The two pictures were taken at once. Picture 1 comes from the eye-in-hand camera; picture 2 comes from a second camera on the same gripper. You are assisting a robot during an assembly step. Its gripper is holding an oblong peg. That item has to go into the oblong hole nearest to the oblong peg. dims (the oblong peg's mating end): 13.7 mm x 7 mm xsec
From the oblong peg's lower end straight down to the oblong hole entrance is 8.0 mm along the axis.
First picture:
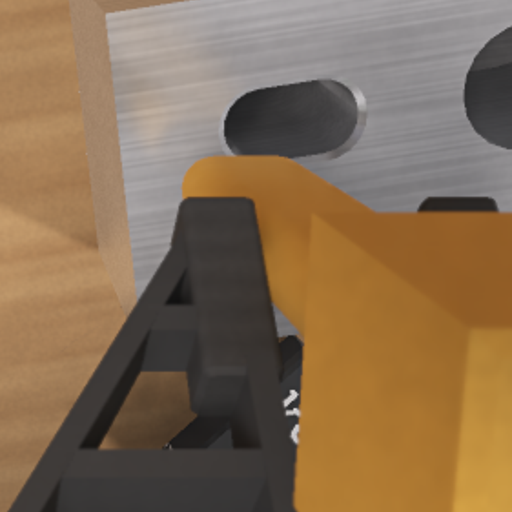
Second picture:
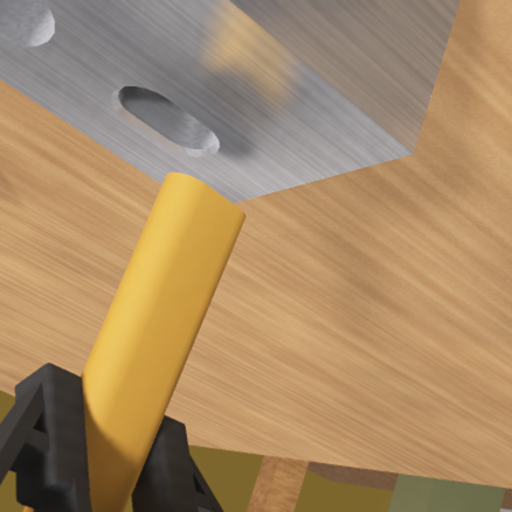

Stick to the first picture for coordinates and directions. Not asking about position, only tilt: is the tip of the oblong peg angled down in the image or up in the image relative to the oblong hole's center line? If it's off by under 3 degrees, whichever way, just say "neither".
Down

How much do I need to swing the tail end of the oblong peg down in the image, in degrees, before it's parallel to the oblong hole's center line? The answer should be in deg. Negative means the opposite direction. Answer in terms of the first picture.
8

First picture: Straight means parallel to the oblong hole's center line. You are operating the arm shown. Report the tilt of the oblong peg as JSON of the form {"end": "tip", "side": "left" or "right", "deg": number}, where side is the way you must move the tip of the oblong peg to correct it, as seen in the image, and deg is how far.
{"end": "tip", "side": "left", "deg": 3}

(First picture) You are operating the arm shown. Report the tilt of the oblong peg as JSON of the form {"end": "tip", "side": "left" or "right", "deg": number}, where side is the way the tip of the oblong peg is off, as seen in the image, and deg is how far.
{"end": "tip", "side": "right", "deg": 3}

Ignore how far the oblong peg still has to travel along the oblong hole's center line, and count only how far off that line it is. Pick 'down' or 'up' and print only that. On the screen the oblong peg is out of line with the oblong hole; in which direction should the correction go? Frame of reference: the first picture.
up

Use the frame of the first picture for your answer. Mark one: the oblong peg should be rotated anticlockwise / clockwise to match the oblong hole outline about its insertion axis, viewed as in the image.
anticlockwise

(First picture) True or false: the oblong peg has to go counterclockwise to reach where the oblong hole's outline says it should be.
True.
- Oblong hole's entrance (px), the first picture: [292, 123]
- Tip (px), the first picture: [244, 187]
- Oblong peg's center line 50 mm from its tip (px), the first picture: [401, 317]
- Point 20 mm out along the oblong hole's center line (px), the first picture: [352, 176]
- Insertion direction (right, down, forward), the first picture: [-0.05, -0.35, 0.94]
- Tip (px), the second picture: [206, 196]
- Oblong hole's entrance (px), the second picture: [165, 123]
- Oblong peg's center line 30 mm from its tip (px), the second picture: [121, 400]
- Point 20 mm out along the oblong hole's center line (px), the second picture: [116, 251]
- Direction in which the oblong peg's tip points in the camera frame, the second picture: [0.39, -0.92, 0.08]
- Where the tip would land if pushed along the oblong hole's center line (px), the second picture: [224, 146]
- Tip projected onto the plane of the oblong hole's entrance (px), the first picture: [226, 166]
